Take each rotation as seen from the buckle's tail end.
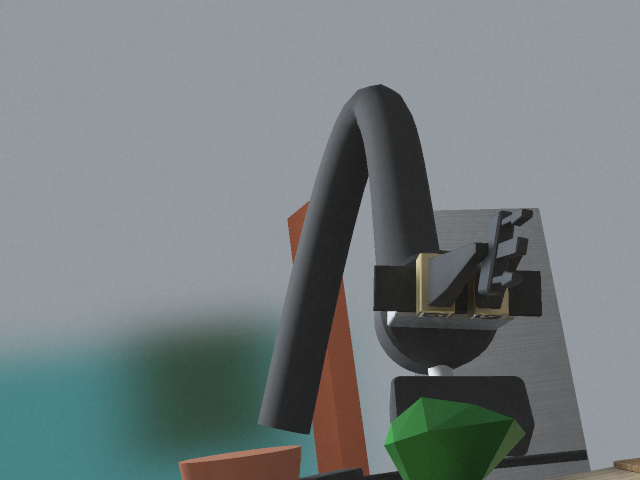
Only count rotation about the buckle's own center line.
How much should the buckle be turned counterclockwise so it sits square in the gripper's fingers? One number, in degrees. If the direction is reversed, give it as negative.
-8.2

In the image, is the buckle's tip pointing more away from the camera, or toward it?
toward
